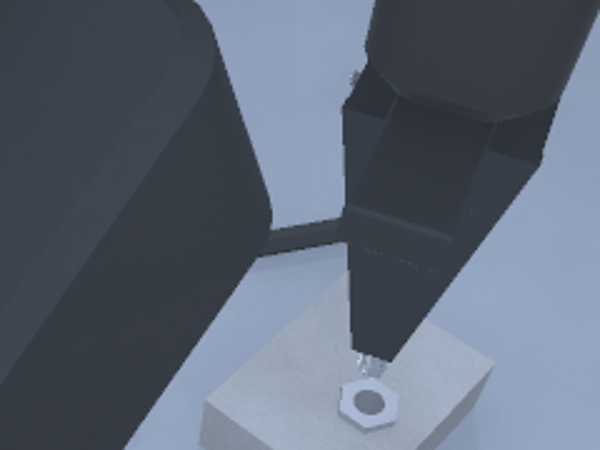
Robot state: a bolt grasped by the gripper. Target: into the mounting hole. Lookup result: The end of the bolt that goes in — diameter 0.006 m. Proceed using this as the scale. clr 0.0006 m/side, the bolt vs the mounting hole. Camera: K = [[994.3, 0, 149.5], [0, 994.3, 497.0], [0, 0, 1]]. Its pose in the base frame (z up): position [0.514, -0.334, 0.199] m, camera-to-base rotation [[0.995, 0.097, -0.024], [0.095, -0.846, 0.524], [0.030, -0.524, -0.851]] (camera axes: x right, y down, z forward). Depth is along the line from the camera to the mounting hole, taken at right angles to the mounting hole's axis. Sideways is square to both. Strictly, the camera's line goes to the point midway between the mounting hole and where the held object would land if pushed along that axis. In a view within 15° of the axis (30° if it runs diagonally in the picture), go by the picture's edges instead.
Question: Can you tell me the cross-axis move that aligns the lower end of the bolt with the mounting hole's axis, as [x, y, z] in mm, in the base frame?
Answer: [2.2, 0.5, 0.0]
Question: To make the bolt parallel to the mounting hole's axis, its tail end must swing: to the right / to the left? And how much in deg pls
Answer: Hard to tell from this view: somewhere between 26° left and 9° right. I'd look again from closer, or from another side.
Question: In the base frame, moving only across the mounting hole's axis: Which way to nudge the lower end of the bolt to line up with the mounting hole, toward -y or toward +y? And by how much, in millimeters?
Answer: 0 mm
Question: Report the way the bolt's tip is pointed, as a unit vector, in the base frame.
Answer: [-0.01, -0.01, -1.00]
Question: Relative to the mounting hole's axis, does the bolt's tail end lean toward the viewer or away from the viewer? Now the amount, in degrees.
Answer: Can't tell exactly from this view: probably between 10° toward and 25° away. A closer look or another angle would help.
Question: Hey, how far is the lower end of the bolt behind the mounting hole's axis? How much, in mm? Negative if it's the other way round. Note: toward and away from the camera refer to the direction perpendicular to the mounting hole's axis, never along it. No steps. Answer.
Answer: -1
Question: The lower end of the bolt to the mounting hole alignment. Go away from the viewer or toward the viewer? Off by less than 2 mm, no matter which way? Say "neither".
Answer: neither
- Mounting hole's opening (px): [369, 402]
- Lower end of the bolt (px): [370, 369]
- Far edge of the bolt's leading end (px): [374, 359]
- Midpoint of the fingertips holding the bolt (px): [384, 324]
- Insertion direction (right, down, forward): [-0.03, 0.52, 0.85]
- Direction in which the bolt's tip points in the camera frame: [-0.04, 0.53, 0.84]
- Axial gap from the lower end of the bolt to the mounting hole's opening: 12 mm
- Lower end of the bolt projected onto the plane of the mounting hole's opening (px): [359, 403]
